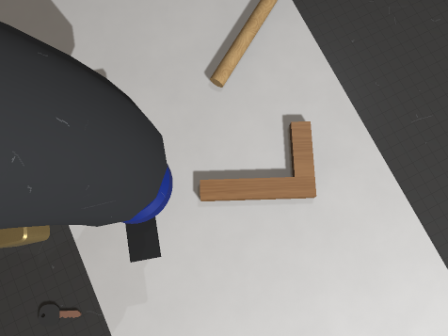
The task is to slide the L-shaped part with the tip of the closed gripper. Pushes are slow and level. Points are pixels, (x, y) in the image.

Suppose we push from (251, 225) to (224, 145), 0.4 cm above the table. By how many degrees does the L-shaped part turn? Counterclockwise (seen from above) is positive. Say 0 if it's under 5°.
-47
